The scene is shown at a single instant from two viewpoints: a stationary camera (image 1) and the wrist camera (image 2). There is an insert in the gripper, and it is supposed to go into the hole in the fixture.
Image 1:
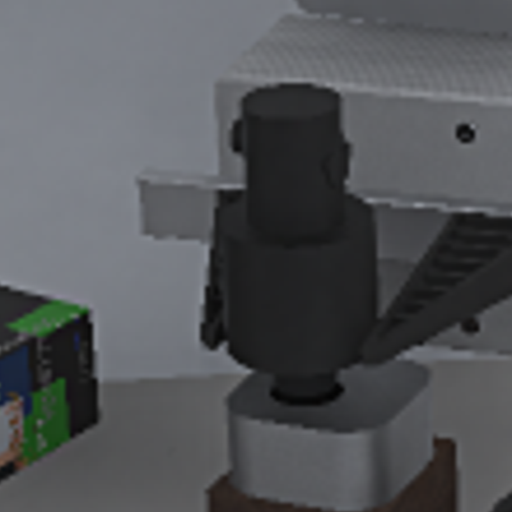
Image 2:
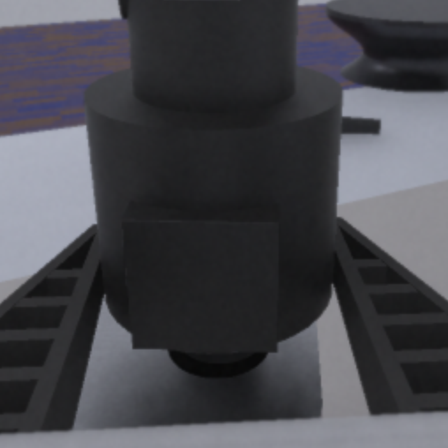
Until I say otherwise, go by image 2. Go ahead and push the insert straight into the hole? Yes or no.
Yes. It's lined up and straight, so slide it straight in.
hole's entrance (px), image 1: x=307, y=391
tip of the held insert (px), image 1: x=305, y=383
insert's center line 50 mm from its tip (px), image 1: x=293, y=154
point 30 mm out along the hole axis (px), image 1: x=300, y=255
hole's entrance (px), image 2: x=219, y=343
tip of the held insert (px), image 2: x=221, y=335
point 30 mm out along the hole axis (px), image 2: x=214, y=150
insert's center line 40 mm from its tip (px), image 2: x=214, y=60
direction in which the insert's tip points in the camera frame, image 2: [0.00, 0.92, 0.39]
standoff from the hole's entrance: 2 mm
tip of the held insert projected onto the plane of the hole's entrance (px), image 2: x=221, y=344
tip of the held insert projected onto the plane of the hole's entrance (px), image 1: x=305, y=390

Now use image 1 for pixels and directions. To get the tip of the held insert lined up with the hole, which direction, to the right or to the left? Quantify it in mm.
0 mm
